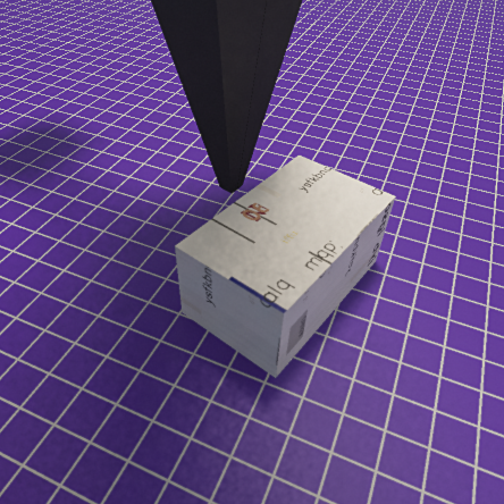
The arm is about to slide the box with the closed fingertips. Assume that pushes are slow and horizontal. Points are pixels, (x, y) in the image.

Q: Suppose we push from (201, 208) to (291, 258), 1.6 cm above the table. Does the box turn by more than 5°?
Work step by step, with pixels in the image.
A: In the image, it goes mostly right.
The center of mass is at (288, 254).
The push's line passes through the center of mass.
Pushing right, through the center of mass, slides it with almost no turn.
Answer: No.
